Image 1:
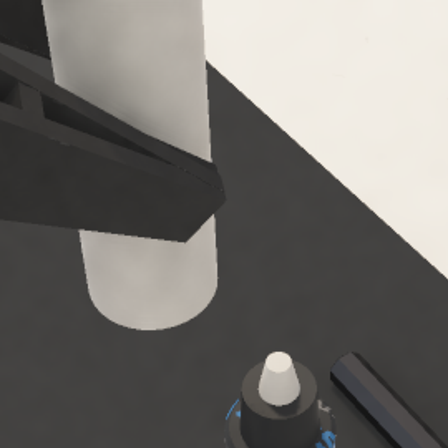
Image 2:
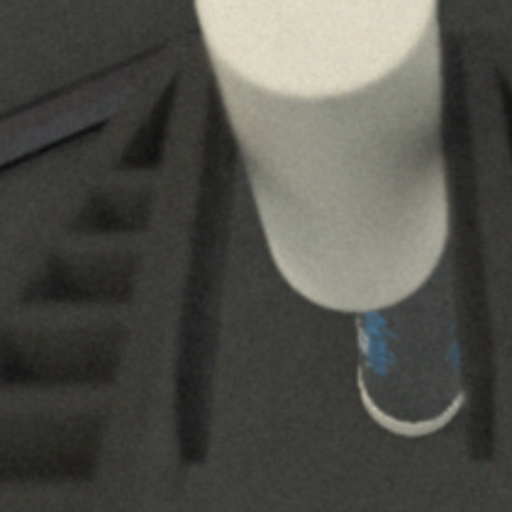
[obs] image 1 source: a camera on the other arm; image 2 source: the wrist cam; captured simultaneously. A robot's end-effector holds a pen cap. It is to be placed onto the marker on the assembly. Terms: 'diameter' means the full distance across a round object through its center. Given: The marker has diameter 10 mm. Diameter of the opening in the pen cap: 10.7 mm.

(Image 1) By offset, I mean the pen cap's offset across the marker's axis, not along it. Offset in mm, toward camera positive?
-4 mm
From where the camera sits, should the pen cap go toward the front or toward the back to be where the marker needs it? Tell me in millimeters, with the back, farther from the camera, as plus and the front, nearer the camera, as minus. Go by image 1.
-4 mm
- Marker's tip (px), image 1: (278, 362)
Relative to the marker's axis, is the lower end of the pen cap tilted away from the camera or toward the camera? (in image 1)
Toward
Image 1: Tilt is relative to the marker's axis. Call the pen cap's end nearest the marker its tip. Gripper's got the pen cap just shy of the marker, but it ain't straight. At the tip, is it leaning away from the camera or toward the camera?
Toward
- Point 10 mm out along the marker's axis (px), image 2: (422, 75)
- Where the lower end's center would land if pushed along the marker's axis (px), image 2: (359, 261)
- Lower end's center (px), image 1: (153, 282)
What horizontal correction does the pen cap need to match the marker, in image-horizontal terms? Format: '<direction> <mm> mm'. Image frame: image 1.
right 14 mm
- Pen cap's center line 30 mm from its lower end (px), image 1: (130, 69)
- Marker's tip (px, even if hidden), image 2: (420, 115)
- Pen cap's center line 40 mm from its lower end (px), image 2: (323, 32)
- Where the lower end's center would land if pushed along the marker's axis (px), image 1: (160, 343)
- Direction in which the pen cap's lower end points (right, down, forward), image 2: [0.06, 0.48, 0.87]
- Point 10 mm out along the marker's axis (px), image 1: (277, 307)
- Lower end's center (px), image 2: (357, 223)
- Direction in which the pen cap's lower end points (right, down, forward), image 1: [0.04, 0.56, 0.83]
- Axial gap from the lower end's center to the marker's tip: 11 mm
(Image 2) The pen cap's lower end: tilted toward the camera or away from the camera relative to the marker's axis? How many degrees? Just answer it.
Toward, 0.9°
